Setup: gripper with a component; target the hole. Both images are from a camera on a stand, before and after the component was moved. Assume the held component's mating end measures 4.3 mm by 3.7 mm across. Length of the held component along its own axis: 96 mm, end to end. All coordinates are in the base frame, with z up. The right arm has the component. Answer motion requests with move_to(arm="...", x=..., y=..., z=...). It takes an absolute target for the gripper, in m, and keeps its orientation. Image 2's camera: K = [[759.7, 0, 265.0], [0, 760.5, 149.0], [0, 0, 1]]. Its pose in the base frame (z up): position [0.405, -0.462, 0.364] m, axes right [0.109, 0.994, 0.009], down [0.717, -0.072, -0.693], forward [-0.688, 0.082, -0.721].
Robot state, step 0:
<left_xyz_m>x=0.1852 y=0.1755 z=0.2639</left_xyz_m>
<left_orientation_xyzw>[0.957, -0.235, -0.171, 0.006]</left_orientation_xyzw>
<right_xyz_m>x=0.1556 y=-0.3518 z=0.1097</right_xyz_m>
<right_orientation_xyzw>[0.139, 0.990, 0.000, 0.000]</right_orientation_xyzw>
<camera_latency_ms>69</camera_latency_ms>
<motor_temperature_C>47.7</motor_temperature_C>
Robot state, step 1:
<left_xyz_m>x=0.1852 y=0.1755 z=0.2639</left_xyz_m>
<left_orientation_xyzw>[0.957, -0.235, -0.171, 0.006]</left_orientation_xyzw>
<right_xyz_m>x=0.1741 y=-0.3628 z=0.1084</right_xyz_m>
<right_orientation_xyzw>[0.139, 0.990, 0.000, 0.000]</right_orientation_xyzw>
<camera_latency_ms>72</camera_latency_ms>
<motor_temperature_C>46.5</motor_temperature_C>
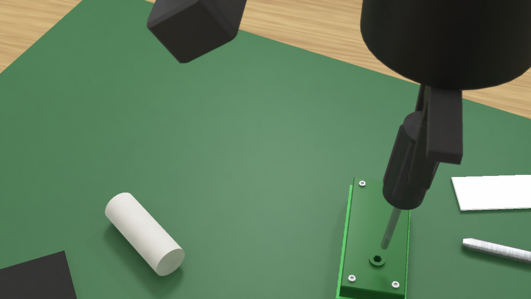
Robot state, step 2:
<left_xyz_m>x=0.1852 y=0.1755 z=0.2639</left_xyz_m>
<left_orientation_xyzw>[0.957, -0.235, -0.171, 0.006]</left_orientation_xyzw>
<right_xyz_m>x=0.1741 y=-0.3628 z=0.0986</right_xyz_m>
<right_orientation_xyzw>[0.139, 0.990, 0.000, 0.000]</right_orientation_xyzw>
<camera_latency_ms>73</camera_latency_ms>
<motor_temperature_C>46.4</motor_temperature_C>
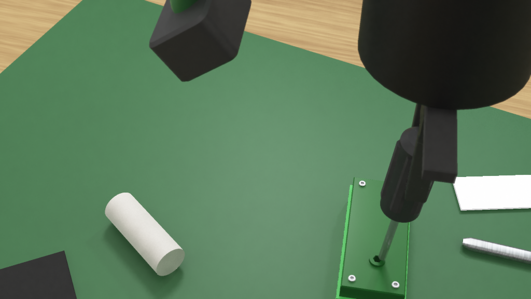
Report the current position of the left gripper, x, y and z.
x=0.1852 y=0.1755 z=0.2639
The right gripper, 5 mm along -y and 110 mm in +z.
move_to(arm="right", x=0.1741, y=-0.3678, z=0.2086)
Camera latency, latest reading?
73 ms
